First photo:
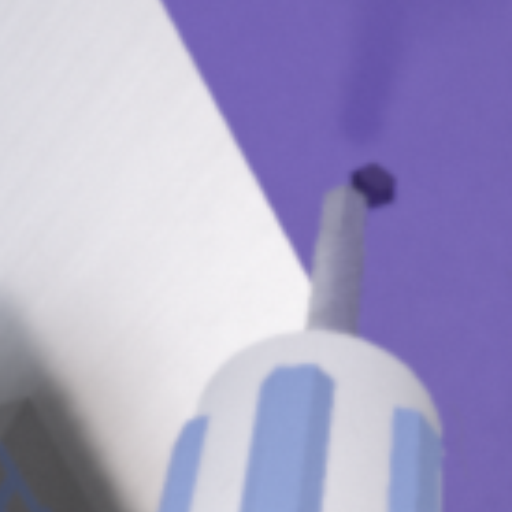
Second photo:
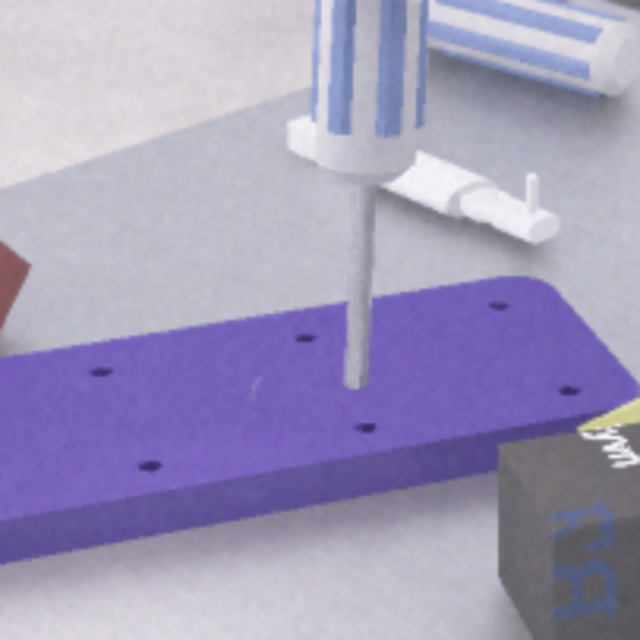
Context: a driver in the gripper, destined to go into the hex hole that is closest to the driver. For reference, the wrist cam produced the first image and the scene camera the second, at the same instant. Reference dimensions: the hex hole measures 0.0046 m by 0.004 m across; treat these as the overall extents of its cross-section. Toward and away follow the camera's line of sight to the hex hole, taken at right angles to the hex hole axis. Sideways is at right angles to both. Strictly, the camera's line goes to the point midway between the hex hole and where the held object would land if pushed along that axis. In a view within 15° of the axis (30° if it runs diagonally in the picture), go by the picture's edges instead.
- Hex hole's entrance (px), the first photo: (372, 188)
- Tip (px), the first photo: (345, 204)
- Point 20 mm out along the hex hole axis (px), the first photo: (337, 270)
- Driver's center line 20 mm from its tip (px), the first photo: (334, 302)
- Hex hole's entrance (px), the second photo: (366, 426)
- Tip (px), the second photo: (355, 386)
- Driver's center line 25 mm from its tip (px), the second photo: (361, 256)
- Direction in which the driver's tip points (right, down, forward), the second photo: [-0.06, 0.99, 0.13]
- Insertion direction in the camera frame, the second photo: [-0.01, 0.97, 0.24]
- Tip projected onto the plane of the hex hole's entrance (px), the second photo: (356, 429)
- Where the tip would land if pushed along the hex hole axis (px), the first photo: (360, 171)
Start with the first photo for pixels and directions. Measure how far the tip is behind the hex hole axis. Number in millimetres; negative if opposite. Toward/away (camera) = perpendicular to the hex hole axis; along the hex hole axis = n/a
-1
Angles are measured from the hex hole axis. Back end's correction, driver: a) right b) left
b
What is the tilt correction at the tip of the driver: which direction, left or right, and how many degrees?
Right, 7°
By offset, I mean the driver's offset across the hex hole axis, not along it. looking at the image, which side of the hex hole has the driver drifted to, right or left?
left
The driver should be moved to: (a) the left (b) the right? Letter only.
b
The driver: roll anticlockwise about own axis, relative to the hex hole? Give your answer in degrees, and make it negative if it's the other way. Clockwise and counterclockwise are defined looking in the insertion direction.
1
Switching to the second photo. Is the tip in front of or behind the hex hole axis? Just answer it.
In front
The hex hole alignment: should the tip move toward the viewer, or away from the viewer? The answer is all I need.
Away
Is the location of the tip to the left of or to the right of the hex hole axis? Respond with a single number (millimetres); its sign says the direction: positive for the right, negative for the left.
-2
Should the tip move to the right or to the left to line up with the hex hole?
Right
